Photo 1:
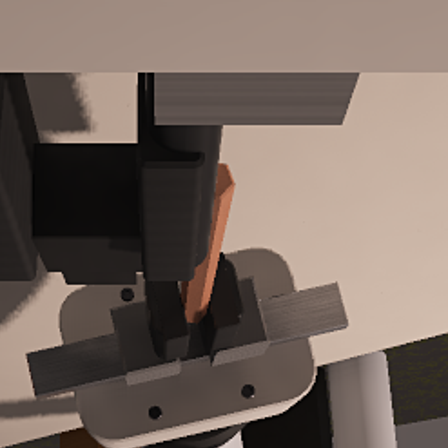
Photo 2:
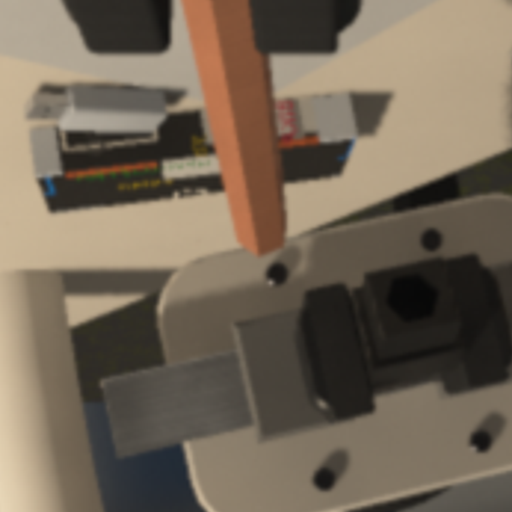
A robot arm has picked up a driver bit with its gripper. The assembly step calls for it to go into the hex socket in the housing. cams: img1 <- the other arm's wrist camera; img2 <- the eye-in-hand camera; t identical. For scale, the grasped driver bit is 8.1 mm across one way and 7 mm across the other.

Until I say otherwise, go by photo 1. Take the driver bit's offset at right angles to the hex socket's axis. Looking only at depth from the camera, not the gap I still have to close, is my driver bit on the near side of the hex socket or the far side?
It's on the far side.
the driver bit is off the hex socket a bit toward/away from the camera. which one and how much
away, 14.3 mm
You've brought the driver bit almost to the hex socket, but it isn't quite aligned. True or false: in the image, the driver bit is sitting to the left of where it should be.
False
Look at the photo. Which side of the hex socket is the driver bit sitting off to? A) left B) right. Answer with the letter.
B
